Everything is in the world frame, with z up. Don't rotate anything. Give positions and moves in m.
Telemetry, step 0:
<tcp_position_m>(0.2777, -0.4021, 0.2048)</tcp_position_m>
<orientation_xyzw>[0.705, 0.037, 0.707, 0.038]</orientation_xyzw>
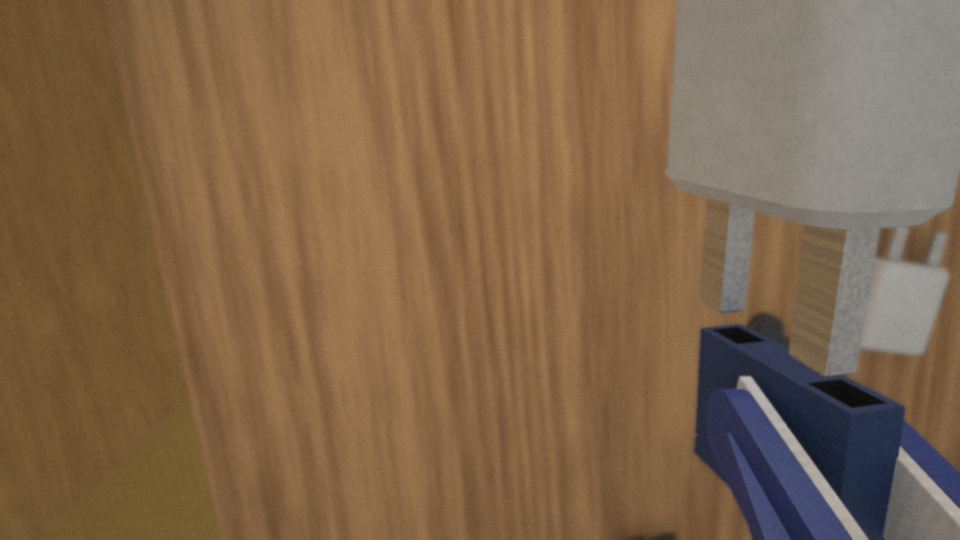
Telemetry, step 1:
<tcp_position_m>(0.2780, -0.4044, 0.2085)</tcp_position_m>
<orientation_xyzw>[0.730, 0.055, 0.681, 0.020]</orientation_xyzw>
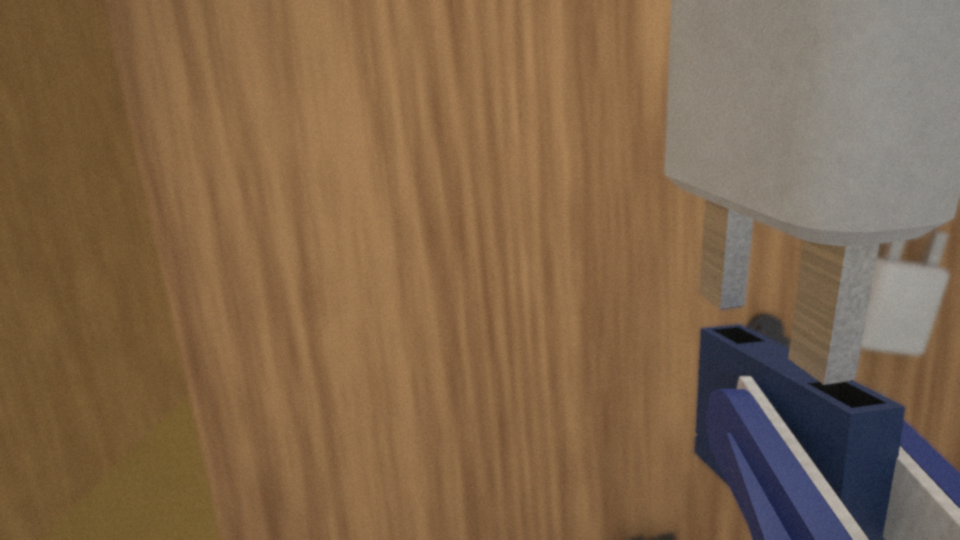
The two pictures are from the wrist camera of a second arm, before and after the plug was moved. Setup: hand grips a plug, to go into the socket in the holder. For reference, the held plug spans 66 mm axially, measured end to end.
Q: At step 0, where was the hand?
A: (0.2777, -0.4021, 0.2048)
